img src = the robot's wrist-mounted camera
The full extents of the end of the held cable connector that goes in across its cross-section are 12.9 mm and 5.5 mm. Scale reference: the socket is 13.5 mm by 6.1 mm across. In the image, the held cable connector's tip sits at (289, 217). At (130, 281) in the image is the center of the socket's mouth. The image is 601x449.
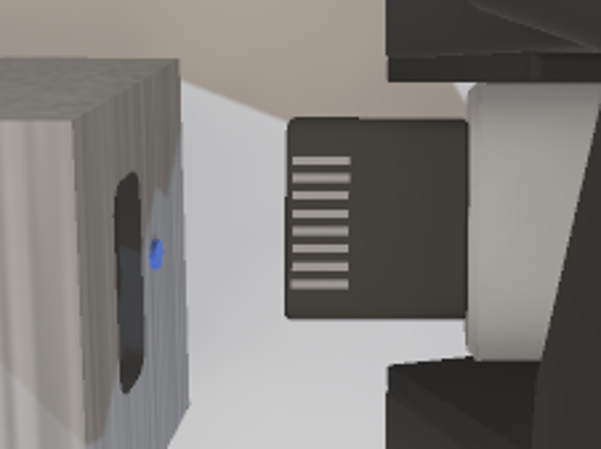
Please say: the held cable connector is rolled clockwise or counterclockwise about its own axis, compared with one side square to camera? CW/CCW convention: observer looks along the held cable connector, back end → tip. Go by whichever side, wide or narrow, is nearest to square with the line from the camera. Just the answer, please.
counterclockwise
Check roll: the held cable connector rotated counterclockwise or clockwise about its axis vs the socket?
clockwise
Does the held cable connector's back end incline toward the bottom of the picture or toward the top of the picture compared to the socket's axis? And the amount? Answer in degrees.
down, 0.2°
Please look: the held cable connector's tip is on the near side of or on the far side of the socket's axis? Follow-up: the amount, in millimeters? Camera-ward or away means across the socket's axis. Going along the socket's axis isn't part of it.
far side, 2.2 mm
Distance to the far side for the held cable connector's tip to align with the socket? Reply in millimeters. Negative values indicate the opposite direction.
-2.2
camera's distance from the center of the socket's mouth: 8.0 cm
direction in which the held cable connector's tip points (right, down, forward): [-1.00, -0.01, -0.07]
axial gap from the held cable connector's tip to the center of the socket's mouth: 9.5 mm
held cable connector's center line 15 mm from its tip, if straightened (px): (520, 217)
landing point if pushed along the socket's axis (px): (141, 217)
